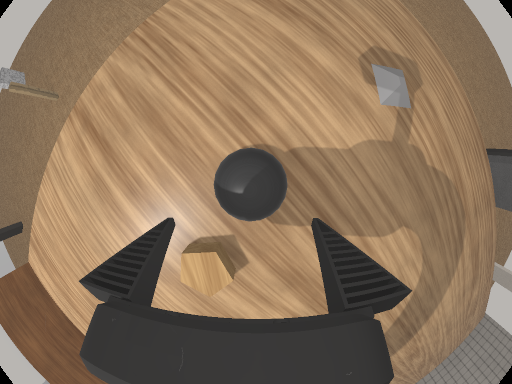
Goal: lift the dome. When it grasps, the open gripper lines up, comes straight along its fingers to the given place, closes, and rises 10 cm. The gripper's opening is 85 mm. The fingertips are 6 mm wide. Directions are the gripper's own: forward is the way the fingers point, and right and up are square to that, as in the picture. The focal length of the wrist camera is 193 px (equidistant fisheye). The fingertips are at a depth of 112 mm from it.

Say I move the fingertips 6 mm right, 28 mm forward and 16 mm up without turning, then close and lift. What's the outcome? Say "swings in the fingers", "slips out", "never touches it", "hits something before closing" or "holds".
slips out
